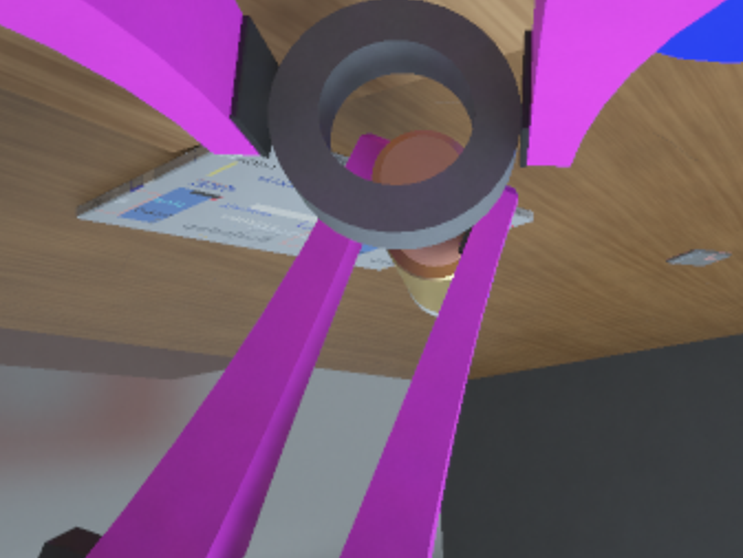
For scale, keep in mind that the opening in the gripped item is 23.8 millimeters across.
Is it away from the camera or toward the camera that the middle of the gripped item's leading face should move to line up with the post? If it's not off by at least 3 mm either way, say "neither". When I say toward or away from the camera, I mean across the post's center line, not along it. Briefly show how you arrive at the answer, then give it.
Leading end at (402, 138), post at (422, 174)
Gap along the axis ≈ 29.8 mm
Pushed straight on, it lands at (417, 186)
Its miss has a component of 10.3 px toward the camera
Scale that way ≈ 4.72 px/mm
Offset = 10.3 / 4.72 = 2.2 mm
=> neither
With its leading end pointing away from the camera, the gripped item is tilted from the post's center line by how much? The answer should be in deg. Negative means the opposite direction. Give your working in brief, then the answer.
If it were straight, the gripped item would be seen about 20° from end-on
It's seen about 18° from end-on
Its rear end leans 20 - 18 = 2° toward the camera, so its leading end points away from the camera
=> 2
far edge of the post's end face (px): (412, 137)
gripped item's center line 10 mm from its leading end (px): (399, 119)
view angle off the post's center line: 17°
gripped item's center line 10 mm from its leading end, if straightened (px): (396, 118)
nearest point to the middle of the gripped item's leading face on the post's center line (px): (409, 124)
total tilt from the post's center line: 2°
